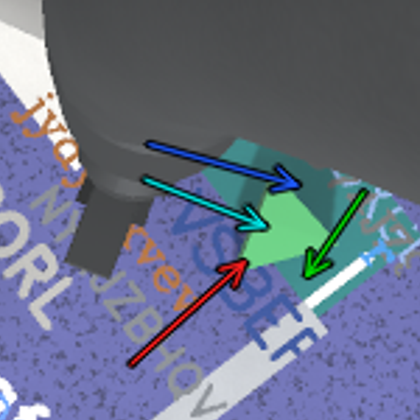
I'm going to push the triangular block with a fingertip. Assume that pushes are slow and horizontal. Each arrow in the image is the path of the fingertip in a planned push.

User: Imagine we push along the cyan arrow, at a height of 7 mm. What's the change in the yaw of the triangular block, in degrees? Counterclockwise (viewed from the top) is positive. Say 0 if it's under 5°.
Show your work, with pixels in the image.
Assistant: The push goes from (144, 179) to (264, 226).
In the image, it goes mostly right.
The center of mass is at (280, 231).
The push's line passes through the center of mass.
Pushing right, through the center of mass, slides it with almost no turn.
Answer: 0
